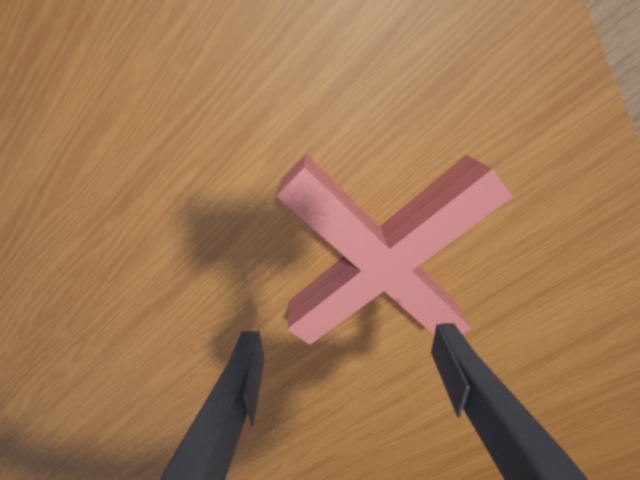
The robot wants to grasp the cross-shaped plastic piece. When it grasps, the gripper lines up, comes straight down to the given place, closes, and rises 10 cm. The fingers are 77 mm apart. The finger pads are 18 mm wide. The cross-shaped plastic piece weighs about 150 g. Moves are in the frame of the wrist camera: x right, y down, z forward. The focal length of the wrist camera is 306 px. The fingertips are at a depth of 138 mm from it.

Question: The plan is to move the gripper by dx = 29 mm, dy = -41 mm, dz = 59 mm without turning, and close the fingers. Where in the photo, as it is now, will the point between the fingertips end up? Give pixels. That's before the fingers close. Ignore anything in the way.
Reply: (383, 247)

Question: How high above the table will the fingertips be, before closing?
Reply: 6 mm

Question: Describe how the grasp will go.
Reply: It's held firmly, and lifts cleanly.

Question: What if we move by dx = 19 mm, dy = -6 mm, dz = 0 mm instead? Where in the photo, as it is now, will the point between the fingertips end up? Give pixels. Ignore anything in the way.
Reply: (389, 328)

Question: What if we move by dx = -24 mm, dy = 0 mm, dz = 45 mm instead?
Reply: (300, 316)
